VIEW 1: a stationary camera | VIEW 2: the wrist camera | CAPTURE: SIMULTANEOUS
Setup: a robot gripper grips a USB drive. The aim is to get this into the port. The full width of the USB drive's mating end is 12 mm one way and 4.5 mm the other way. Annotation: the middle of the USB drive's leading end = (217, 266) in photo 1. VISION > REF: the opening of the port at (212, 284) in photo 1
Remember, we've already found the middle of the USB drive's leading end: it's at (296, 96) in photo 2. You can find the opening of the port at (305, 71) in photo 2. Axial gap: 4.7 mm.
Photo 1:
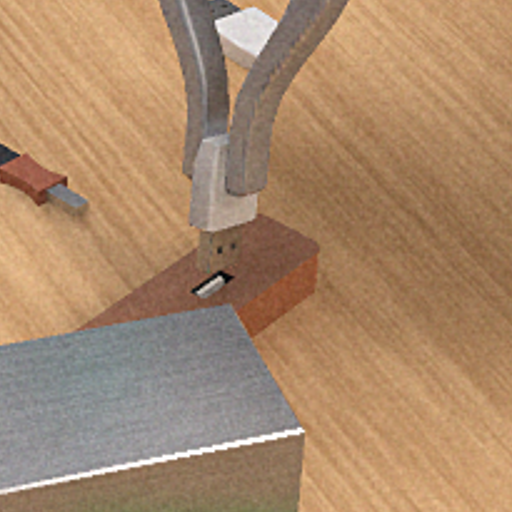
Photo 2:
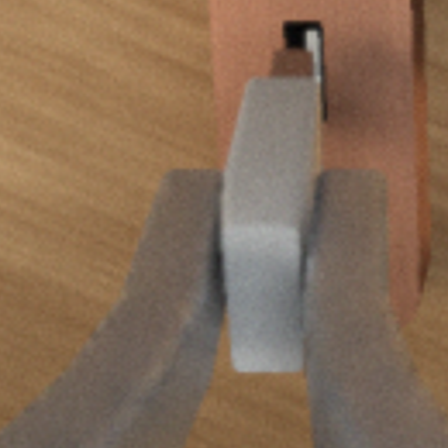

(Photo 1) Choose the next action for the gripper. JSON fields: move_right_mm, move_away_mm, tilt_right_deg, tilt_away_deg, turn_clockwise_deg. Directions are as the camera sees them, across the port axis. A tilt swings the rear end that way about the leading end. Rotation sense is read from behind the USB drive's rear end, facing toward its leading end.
{"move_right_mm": -1.0, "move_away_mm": -1.4, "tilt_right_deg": -2, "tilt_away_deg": -17, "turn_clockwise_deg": -3}
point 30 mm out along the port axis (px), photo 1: (218, 188)
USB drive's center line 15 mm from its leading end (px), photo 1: (223, 211)
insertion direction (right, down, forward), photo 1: [-0.10, 0.80, 0.59]
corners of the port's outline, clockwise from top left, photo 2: (282, 21), (322, 20), (327, 122), (287, 121)
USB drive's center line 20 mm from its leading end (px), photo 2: (280, 198)
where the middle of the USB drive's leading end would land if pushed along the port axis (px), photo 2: (305, 85)
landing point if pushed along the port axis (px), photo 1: (216, 281)
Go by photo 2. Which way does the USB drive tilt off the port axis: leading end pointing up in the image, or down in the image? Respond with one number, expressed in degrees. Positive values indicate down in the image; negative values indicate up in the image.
-14.1
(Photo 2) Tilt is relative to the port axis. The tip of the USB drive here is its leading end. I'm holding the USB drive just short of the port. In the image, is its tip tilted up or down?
Up
